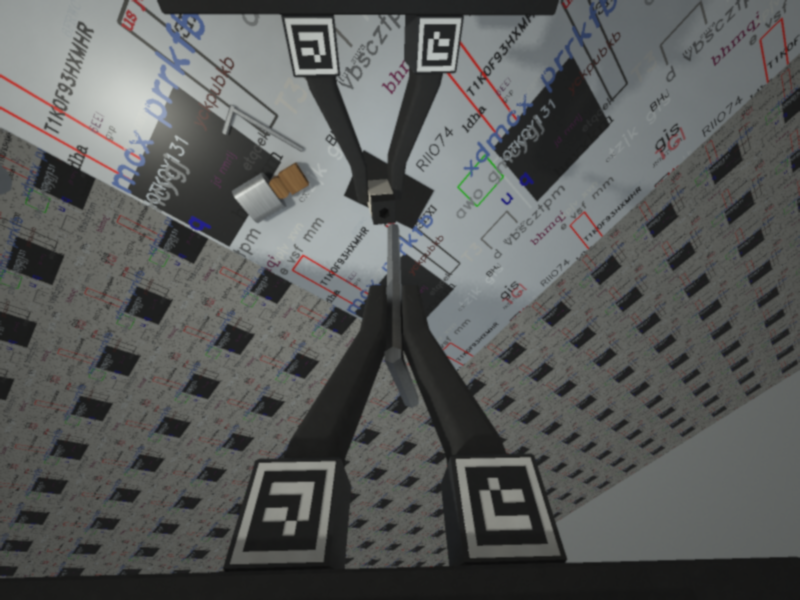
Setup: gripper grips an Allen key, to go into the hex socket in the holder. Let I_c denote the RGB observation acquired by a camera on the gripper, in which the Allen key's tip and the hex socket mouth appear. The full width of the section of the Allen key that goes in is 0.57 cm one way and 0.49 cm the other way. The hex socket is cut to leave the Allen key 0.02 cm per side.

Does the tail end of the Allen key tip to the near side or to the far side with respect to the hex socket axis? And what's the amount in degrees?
Near side, 3 deg
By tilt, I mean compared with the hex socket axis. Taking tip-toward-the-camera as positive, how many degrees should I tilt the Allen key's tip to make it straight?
3 degrees
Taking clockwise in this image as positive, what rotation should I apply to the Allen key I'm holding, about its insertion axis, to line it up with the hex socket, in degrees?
+13°
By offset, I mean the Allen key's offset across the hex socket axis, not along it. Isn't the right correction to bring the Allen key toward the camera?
Yes
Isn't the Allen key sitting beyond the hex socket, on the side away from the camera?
Yes
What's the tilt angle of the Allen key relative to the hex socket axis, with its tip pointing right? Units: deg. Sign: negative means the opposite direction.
10
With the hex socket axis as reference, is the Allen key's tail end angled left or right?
Left
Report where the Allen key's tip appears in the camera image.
(393, 227)
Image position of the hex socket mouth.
(384, 213)
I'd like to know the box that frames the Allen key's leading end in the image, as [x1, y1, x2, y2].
[387, 222, 399, 232]
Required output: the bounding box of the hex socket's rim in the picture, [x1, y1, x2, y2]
[379, 207, 389, 218]
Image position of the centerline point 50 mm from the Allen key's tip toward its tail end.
(394, 302)
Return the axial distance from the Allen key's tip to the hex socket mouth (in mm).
12.3 mm
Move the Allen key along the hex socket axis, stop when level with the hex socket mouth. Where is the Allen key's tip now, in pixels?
(388, 215)
